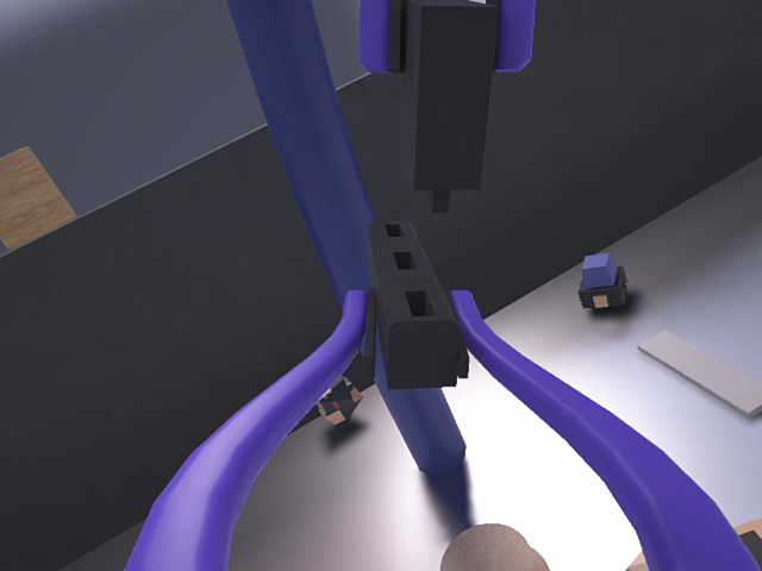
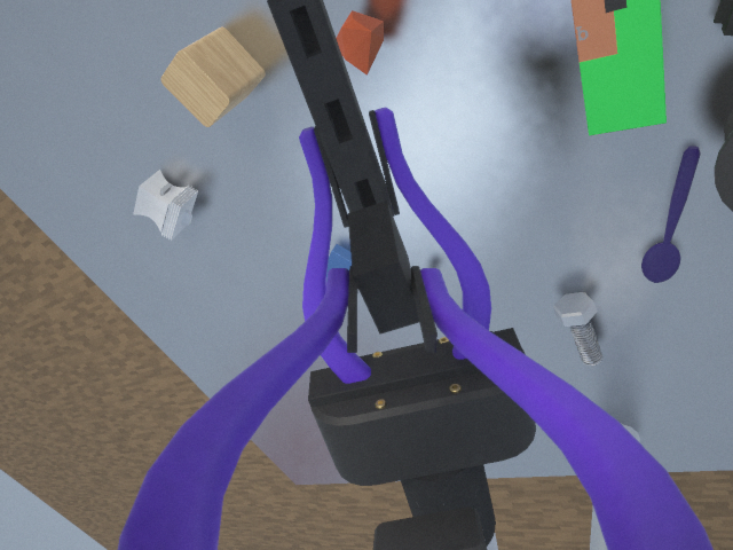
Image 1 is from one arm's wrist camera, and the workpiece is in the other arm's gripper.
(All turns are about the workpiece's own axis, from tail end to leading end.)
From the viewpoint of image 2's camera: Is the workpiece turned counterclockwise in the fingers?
yes
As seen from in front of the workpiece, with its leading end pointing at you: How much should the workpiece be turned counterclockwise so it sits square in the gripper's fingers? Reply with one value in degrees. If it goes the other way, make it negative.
+19.9
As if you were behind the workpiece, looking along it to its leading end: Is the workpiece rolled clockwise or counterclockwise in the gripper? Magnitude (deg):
counterclockwise, 19.9°
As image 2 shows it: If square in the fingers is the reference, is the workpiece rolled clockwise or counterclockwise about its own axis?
counterclockwise
